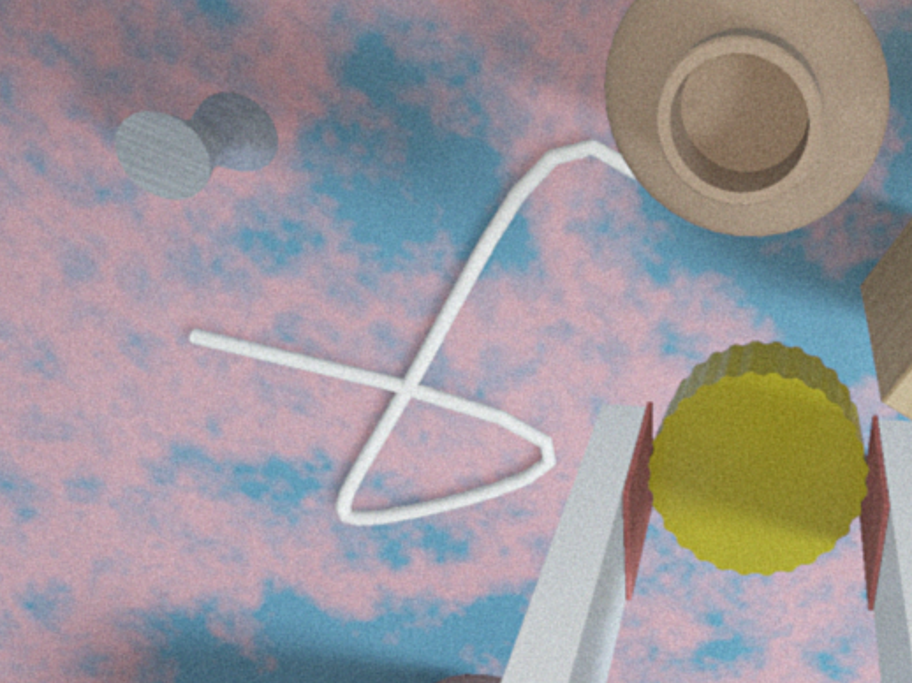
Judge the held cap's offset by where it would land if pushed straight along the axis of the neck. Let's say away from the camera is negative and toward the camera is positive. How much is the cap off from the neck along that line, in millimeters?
-47.5 mm
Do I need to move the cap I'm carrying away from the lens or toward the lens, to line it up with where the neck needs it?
I need to move it toward the lens.
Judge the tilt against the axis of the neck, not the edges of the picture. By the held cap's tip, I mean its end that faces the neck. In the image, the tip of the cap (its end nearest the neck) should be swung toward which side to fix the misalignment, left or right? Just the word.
left
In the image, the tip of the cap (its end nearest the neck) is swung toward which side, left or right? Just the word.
right
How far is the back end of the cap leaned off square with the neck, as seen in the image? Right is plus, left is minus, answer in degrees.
-2°
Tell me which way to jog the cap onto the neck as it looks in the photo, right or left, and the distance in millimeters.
Left, 10.8 millimeters
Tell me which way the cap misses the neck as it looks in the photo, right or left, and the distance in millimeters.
Right, 10.8 millimeters
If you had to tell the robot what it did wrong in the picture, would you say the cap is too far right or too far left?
I'd say it's too far right.
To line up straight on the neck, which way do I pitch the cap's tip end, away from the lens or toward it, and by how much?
Toward the lens, 10°
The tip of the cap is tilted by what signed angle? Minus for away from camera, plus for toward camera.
-10°
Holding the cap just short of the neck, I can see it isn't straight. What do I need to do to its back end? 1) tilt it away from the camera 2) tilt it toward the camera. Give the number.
1
